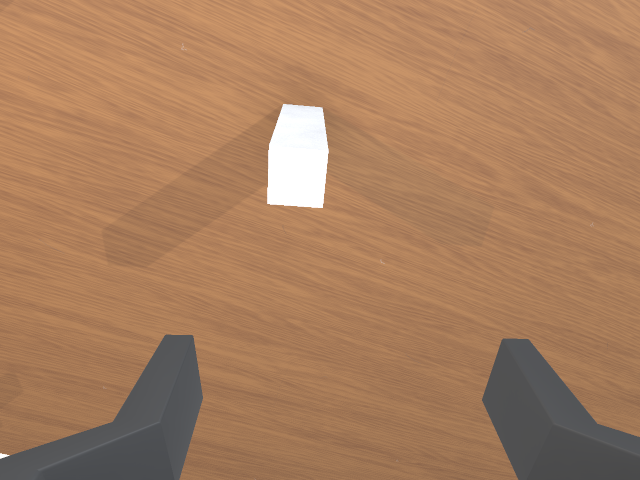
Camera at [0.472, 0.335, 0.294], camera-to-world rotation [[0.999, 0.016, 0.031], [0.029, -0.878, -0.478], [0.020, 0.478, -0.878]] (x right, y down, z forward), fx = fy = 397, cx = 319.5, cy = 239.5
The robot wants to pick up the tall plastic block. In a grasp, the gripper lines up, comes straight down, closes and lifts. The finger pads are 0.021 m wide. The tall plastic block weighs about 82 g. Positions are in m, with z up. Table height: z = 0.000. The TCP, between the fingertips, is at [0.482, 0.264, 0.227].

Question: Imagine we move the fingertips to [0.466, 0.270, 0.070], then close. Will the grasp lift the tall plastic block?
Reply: Yes
